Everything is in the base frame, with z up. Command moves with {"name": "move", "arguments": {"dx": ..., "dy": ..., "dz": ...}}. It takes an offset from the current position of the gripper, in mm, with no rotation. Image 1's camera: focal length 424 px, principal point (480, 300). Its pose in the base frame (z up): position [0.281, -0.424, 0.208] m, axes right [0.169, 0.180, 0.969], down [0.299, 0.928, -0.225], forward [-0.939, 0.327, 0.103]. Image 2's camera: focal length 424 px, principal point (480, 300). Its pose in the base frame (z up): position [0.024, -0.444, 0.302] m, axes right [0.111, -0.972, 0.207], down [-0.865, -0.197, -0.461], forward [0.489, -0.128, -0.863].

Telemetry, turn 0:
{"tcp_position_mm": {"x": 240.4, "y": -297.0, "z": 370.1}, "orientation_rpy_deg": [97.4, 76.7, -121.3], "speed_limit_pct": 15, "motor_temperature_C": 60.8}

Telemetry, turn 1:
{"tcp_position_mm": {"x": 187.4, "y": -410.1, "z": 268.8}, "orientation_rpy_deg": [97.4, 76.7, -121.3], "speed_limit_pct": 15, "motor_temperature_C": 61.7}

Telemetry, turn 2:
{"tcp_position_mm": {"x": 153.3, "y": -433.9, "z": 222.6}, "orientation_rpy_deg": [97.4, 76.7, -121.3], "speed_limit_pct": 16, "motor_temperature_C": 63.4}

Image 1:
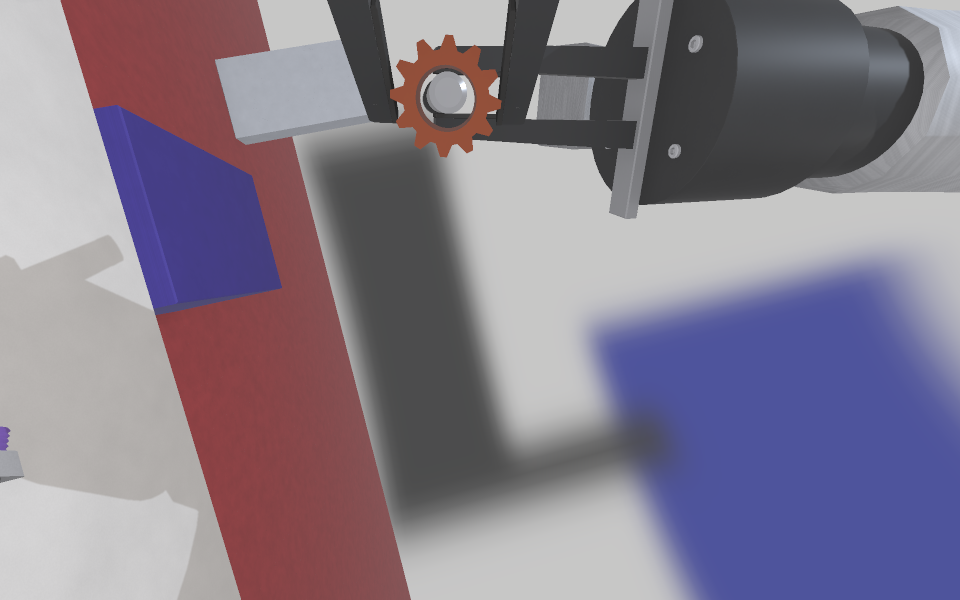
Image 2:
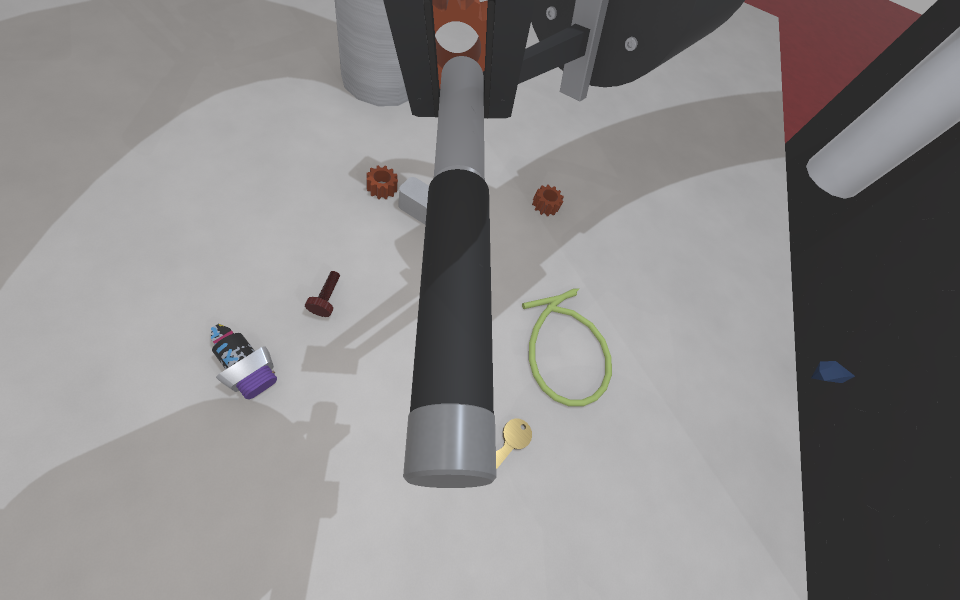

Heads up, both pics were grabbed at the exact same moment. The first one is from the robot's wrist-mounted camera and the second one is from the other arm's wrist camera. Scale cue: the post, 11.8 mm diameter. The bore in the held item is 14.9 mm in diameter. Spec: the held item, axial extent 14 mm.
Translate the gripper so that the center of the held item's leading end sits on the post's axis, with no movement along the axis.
{"name": "move", "arguments": {"dx": 0.3, "dy": -1.8, "dz": 1.6}}

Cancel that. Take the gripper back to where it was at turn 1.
{"name": "move", "arguments": {"dx": 34.1, "dy": 23.8, "dz": 46.2}}
